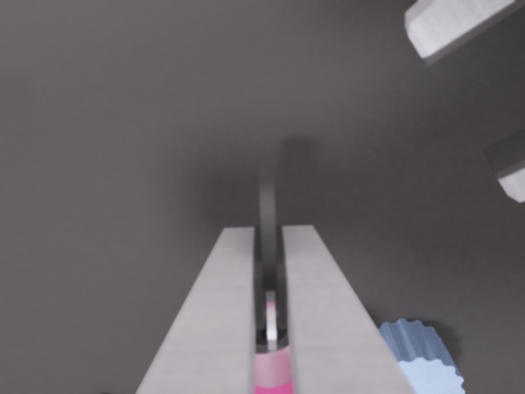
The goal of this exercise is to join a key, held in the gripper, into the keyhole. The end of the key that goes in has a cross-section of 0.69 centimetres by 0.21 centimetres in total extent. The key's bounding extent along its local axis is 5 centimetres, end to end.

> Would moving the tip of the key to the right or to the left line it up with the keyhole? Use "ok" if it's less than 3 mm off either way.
ok

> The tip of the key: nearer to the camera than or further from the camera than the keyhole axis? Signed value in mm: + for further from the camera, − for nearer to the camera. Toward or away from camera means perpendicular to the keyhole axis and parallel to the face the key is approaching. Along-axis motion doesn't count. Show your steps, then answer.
Tip at (272, 346), keyhole at (266, 330)
Gap along the axis ≈ 0.3 mm
Pushed straight in, it lands at (272, 347)
Its miss has a component of 18.1 px nearer to the camera
Scale that way ≈ 2.35 px/mm
Offset = 18.1 / 2.35 = 7.7 mm
=> -7.7

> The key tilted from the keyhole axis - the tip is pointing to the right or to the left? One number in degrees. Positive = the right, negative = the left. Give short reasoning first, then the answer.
Tip at (272, 346)
50 mm back along its center line: (266, 173)
If it were straight, that would be at (242, 175)
The difference has a component of 23.8 px to the right
At about 4.32 px/mm, that's 23.8 / 4.32 = 5.5 mm
Its back end leans asin(5.5 / 50) = 6° that way, so its tip points to the left
=> -6

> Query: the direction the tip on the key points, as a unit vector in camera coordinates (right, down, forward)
[0.03, 0.93, 0.38]

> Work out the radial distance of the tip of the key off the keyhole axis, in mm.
7.8 mm

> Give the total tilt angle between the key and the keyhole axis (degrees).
6°
